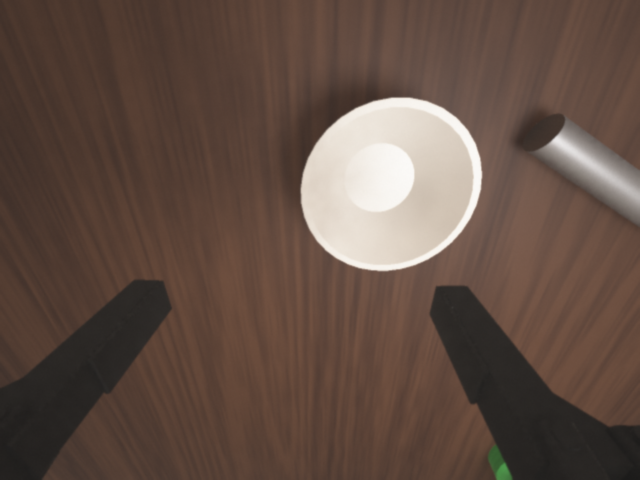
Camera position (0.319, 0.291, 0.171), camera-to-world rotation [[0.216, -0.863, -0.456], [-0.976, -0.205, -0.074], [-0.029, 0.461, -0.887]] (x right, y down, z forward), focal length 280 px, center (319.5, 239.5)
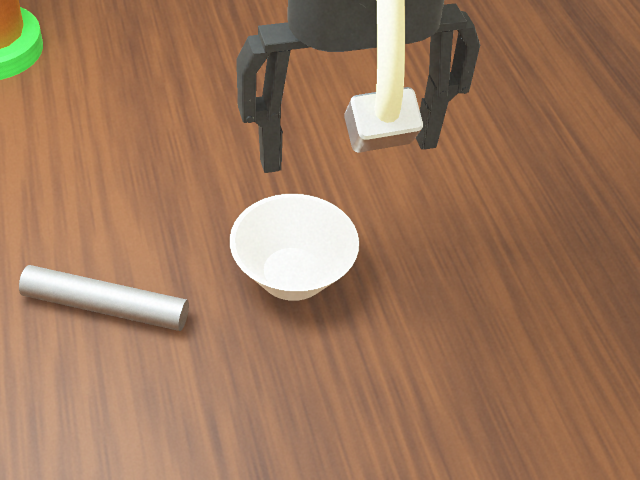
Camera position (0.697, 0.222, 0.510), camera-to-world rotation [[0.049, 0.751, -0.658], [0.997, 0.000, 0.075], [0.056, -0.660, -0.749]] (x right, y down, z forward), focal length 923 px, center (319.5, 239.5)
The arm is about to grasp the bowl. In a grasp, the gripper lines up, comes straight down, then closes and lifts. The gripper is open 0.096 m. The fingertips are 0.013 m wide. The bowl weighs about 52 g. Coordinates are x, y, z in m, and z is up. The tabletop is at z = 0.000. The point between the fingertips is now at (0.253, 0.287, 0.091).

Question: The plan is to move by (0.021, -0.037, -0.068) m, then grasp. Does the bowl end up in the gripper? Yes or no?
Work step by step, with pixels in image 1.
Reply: Open fingertips: (297, 200) and (470, 202)
Their height above the table: 0.023 m
Way in: clear.
The fingers overlap it by 0.013 m from their tips.
Width at the pads: 0.086 m
Once gripped, the pads press on it head-on.
Weight: about 52 g
Center of mass: (382, 185), 0.008 m horizontally from the middle of where it's gripped
The pads can hold that.
Answer: Yes

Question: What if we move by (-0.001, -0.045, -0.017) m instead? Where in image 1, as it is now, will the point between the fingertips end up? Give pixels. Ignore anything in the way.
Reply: (404, 292)

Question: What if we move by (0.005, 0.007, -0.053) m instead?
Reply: (296, 221)

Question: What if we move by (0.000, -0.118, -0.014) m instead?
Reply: (566, 328)

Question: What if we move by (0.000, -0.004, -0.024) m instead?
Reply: (312, 263)

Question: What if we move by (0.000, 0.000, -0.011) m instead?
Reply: (300, 279)

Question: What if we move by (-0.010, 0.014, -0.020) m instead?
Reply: (267, 278)
